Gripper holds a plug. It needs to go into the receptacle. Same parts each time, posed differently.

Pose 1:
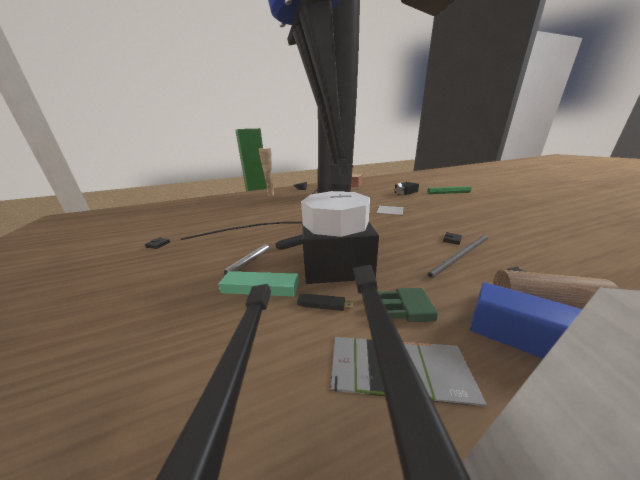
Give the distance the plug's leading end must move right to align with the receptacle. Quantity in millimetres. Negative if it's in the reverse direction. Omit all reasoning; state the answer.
0
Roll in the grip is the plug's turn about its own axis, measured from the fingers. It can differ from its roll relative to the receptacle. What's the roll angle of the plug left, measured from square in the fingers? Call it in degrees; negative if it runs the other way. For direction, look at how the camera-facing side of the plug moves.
17
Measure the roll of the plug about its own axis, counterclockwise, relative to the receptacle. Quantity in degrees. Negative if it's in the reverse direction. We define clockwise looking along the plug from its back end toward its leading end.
-6
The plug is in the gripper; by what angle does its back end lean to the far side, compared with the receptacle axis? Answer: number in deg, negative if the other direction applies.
4
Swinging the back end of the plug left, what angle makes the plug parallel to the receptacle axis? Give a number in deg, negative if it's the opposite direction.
4
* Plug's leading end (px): (340, 184)
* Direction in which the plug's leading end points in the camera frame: [-0.04, 0.93, 0.37]

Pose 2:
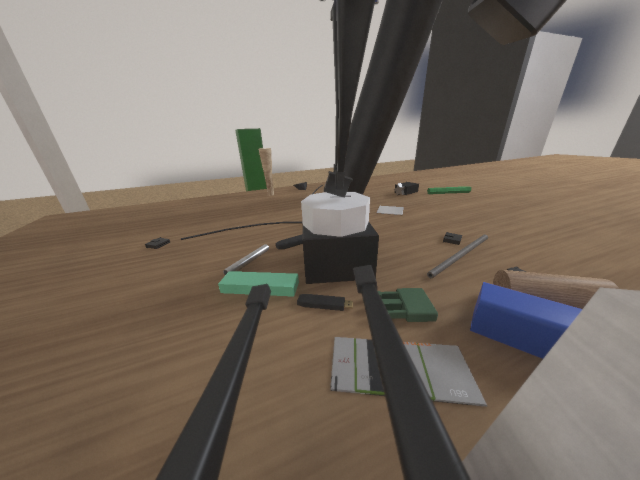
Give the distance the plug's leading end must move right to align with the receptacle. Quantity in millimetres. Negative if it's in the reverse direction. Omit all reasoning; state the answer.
7
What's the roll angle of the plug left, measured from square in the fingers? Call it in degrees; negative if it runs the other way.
0
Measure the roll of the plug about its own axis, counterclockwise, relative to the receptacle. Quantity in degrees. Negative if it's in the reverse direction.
0
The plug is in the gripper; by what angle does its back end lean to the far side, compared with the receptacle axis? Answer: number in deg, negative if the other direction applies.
-6
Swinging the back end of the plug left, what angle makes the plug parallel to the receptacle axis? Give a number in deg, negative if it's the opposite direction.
21
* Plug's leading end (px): (333, 193)
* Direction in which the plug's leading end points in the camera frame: [-0.31, 0.79, 0.52]

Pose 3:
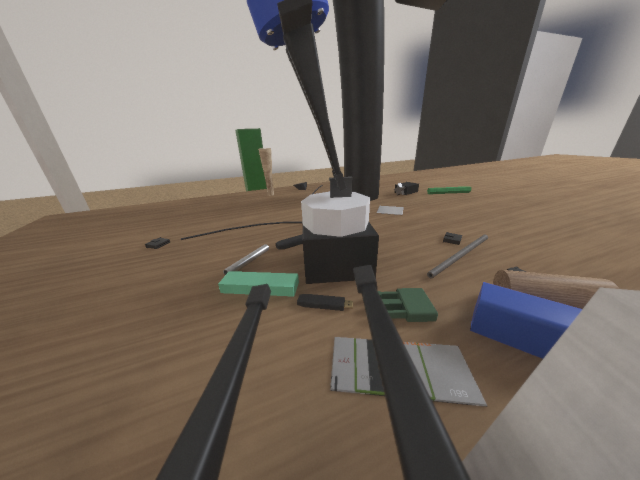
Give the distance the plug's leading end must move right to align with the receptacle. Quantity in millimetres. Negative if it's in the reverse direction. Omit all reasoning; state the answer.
0
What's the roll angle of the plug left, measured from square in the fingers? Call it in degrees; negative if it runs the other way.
0
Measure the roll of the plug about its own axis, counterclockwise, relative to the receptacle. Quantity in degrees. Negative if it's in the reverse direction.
0
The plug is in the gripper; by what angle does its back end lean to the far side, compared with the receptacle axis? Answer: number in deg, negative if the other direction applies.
0
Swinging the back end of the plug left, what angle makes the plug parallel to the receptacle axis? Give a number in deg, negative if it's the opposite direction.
0
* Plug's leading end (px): (340, 196)
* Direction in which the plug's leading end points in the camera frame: [0.04, 0.90, 0.43]

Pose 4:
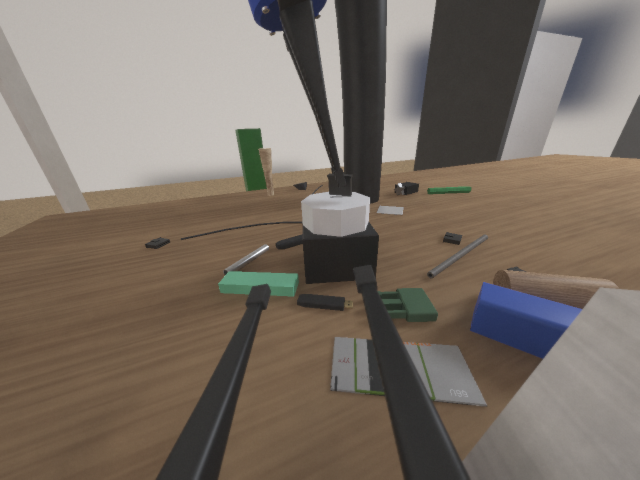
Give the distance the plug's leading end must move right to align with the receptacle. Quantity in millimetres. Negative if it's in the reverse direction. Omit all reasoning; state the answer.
0
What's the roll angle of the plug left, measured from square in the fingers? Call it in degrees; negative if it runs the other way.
30
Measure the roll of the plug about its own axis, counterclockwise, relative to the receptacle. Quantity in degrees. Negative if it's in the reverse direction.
-30
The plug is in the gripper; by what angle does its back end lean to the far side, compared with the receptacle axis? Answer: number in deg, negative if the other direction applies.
-5
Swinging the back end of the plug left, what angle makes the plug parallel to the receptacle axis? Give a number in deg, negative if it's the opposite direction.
-2
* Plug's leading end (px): (340, 194)
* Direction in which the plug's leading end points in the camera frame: [0.08, 0.86, 0.50]

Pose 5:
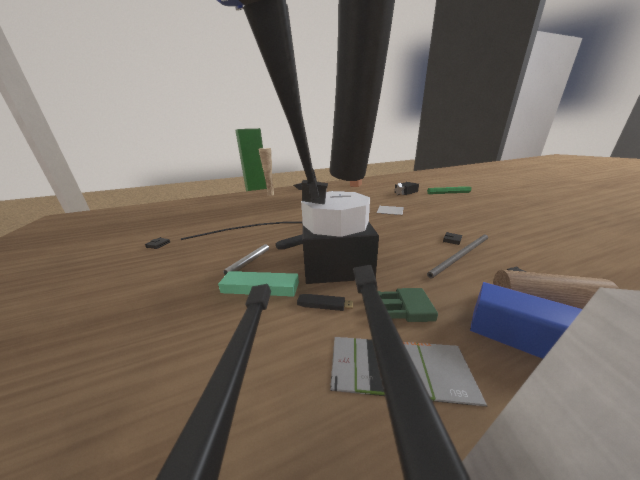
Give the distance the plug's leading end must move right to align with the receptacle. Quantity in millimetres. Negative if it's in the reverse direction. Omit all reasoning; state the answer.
26
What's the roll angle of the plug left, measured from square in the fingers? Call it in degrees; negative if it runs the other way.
13
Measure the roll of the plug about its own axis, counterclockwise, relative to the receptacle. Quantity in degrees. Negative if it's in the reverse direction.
-13
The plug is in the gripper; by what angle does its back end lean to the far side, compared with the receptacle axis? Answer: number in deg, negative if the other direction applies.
-13
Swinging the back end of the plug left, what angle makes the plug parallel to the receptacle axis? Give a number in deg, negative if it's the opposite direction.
7
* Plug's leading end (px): (313, 201)
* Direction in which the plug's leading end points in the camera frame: [-0.07, 0.78, 0.62]
